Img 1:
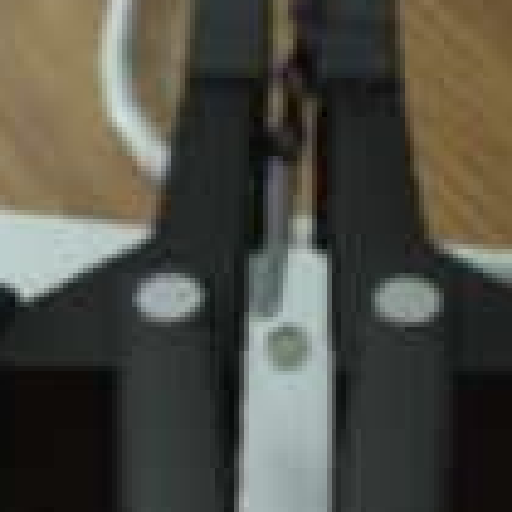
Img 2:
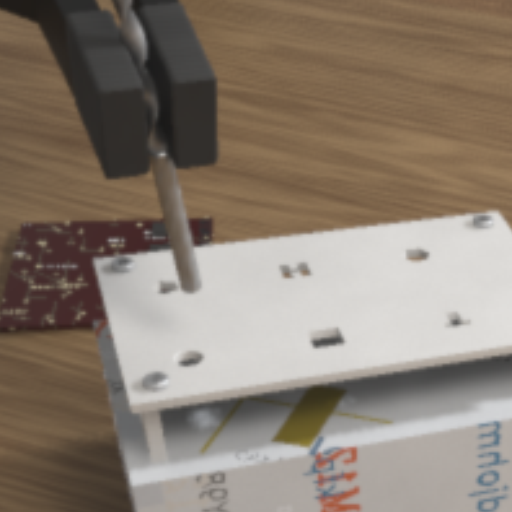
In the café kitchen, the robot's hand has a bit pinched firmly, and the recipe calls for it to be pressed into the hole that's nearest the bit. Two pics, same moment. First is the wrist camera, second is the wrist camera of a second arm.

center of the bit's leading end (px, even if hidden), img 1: (262, 306)
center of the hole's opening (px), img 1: (289, 348)
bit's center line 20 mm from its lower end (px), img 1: (278, 200)
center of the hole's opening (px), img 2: (188, 358)
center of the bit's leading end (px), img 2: (192, 288)
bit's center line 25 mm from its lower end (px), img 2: (164, 172)
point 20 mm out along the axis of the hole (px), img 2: (173, 267)
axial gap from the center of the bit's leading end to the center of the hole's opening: 13.8 mm
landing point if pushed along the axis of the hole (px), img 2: (201, 350)
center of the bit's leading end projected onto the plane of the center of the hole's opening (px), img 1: (262, 363)
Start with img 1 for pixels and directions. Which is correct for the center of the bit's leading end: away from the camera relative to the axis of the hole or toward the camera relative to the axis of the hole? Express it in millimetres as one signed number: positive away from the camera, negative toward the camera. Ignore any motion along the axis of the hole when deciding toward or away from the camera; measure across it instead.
-1.9
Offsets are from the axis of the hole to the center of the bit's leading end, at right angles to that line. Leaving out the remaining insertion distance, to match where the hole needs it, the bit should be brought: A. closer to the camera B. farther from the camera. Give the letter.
B
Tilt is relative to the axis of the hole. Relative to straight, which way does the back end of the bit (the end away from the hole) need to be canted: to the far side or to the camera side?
Camera side
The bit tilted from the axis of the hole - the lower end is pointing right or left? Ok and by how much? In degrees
4.9° left
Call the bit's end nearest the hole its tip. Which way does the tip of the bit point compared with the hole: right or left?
Left
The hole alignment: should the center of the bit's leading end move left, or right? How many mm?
3.1 mm right
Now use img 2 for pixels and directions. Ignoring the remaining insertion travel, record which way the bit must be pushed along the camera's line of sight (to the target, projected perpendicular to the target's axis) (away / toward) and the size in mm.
Toward, 2.5 mm
